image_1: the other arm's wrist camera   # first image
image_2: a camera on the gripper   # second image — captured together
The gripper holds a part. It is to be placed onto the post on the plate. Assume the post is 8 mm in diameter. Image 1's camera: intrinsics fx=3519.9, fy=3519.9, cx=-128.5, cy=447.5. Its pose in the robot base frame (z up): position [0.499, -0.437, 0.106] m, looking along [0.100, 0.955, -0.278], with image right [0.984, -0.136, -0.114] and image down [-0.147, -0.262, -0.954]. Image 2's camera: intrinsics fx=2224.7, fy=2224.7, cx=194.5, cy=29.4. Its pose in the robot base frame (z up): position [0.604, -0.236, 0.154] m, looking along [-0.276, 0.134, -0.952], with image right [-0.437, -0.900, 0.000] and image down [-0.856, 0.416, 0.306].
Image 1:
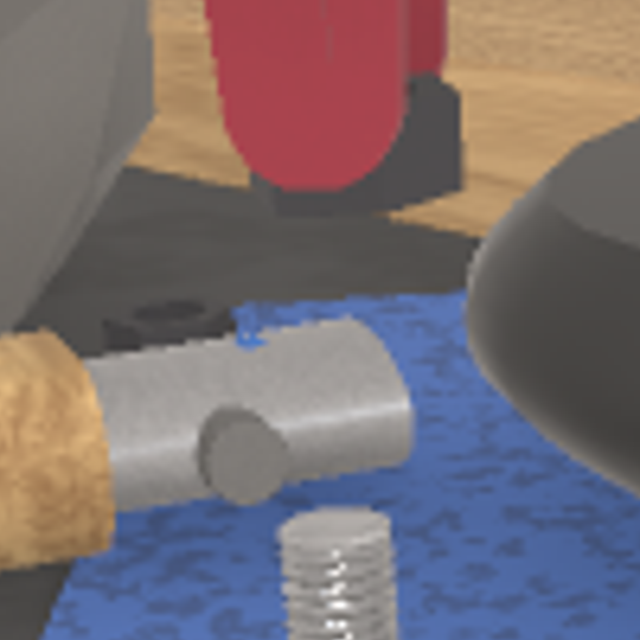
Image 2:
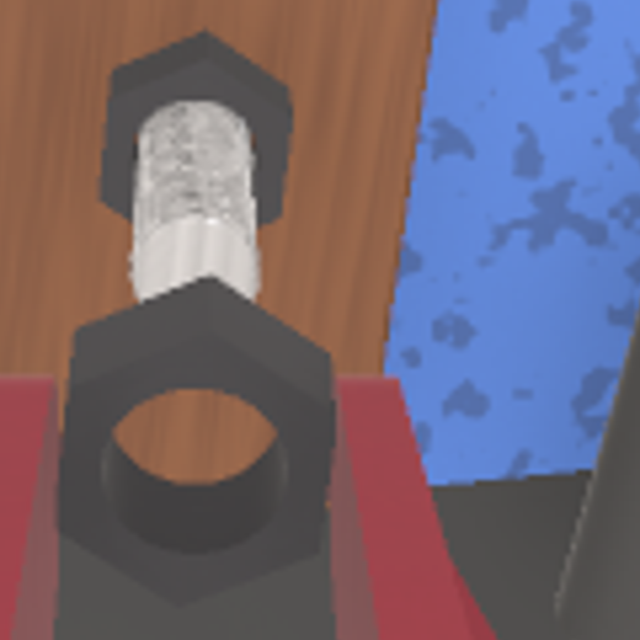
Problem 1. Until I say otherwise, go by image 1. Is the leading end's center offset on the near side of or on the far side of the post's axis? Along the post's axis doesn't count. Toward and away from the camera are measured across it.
near side
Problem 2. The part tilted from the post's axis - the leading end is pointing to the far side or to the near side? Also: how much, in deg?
0.0°
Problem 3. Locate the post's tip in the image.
[334, 524]
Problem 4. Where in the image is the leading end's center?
[357, 193]
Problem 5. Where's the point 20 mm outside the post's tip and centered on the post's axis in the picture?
[311, 242]
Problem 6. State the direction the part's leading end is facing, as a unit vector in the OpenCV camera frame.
[0.11, 0.95, 0.28]
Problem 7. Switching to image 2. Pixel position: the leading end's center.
[194, 405]
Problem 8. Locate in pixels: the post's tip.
[195, 276]
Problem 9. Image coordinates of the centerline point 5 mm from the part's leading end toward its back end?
[194, 454]
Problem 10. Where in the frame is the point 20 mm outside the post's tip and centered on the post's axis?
[195, 435]
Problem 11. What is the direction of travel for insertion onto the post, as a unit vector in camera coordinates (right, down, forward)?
[0.00, -0.31, 0.95]
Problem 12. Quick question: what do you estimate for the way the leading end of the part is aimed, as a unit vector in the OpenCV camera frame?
[0.00, -0.30, 0.95]
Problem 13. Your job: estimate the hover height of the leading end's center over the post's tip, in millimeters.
23.2
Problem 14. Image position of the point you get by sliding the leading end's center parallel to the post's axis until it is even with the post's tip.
[194, 225]
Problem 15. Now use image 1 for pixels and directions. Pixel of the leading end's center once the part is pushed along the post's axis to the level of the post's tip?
[383, 523]
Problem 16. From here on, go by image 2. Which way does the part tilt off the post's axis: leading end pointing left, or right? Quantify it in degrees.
0.0°
